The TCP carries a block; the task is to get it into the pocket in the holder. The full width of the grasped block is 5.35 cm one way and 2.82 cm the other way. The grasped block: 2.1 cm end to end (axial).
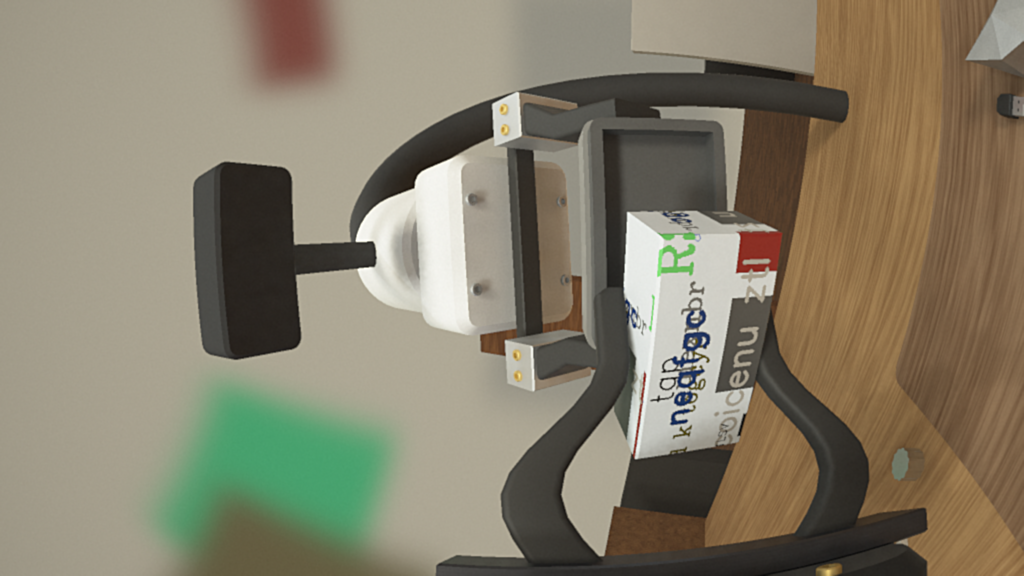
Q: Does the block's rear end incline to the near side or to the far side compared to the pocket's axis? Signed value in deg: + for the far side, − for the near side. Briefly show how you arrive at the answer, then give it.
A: Leading end at (674, 316)
20 mm back along its center line: (707, 354)
If it were straight, that would be at (698, 332)
The difference has a component of 17.9 px to the far side
At about 4.25 px/mm, that's 17.9 / 4.25 = 4.2 mm
Its rear end leans asin(4.2 / 20) = 12° that way, so its leading end points to the near side
Answer: +12
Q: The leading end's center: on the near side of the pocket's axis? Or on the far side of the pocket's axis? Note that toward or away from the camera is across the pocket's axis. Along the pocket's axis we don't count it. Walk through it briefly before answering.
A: Leading end at (674, 316), pocket at (663, 234)
Gap along the axis ≈ 9.3 mm
Pushed straight in, it lands at (665, 310)
Its miss has a component of 25.1 px to the far side
Scale that way ≈ 3.58 px/mm
Offset = 25.1 / 3.58 = 7.0 mm
Answer: far side
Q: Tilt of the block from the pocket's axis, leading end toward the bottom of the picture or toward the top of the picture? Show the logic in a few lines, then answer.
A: Leading end at (674, 316)
20 mm back along its center line: (707, 354)
If it were straight, that would be at (698, 332)
The difference has a component of 19.0 px toward the bottom of the picture
At about 4.68 px/mm, that's 19.0 / 4.68 = 4.1 mm
Its rear end leans asin(4.1 / 20) = 12° that way, so its leading end points toward the top of the picture
Answer: up
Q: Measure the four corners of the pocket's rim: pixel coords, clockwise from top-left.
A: (602, 129), (713, 131), (715, 336), (606, 340)
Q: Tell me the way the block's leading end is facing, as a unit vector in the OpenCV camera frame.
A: [-0.08, -0.36, 0.93]
